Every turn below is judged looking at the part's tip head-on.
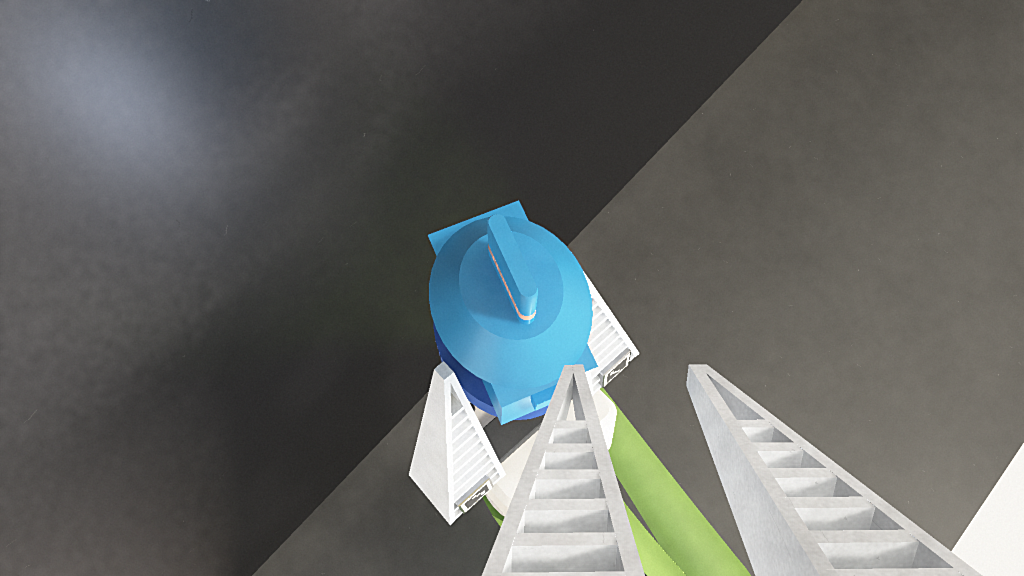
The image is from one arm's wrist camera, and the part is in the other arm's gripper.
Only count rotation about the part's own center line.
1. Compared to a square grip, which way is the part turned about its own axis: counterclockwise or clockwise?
clockwise
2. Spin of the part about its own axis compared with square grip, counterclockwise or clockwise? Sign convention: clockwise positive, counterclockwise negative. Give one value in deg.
18
